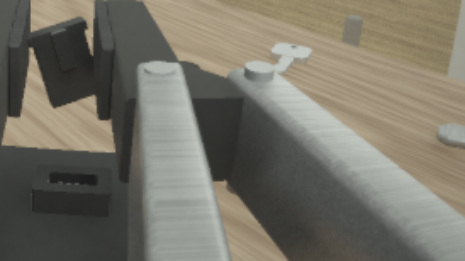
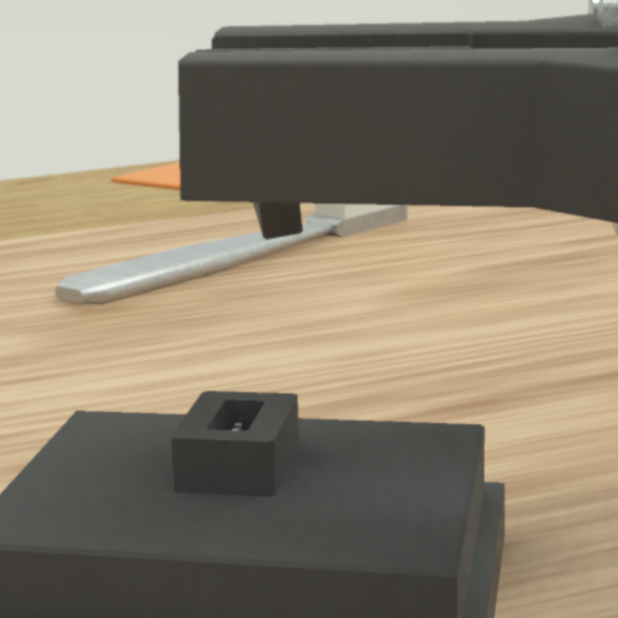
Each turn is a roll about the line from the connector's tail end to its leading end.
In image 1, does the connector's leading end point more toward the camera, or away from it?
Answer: away

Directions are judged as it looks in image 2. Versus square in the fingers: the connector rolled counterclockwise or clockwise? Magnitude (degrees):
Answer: 12.4° counterclockwise

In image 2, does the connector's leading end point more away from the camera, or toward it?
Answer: away
